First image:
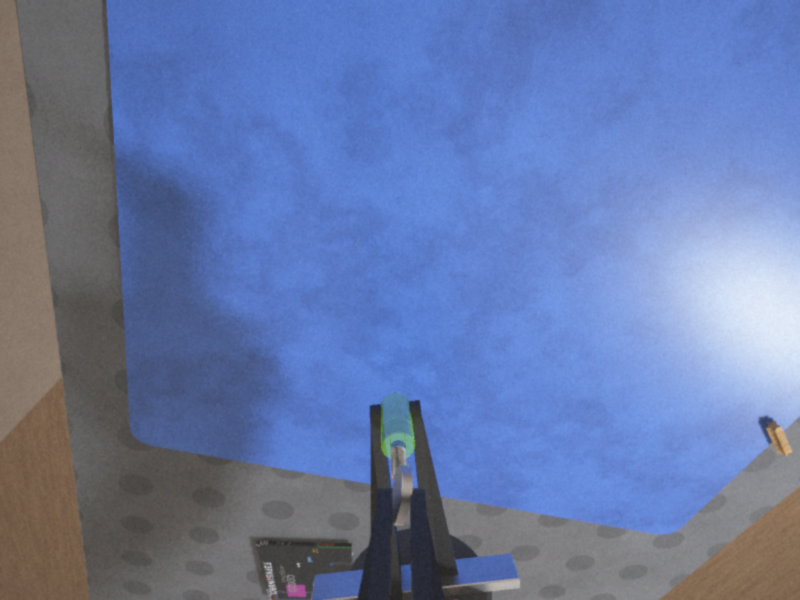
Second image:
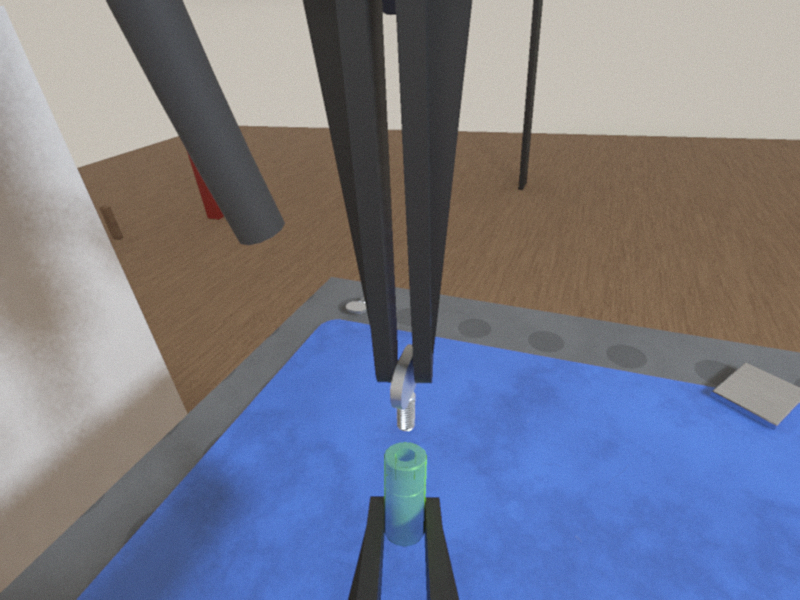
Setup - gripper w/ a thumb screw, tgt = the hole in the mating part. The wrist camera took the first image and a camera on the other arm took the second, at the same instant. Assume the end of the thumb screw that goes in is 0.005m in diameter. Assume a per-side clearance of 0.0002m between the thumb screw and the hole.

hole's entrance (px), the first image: (398, 446)
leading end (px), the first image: (397, 450)
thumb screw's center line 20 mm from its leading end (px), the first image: (401, 503)
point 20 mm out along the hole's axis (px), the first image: (400, 488)
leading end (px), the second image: (405, 425)
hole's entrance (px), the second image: (405, 454)
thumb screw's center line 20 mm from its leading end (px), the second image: (406, 366)
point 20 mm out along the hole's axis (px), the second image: (406, 390)
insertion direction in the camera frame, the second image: [-0.01, 0.94, 0.34]
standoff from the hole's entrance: 7.0 mm
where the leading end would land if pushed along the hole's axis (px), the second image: (405, 446)
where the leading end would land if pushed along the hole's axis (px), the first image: (396, 437)
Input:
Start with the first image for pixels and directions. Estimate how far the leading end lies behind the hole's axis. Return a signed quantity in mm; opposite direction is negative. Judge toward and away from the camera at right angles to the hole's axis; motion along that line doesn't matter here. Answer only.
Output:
-3.7
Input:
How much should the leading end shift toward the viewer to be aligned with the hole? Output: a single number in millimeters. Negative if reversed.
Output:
-3.7
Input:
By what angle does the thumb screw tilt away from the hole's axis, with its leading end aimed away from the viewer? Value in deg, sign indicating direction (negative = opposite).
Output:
-9
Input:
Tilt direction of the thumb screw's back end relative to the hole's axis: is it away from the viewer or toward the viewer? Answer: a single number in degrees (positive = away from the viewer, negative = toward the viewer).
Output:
9
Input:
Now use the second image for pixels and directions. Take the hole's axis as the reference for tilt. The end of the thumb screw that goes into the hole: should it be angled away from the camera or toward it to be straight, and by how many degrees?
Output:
Toward the camera, 9°
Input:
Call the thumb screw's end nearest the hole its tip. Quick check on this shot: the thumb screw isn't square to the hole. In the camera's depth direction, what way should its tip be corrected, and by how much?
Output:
Toward the camera, 9°
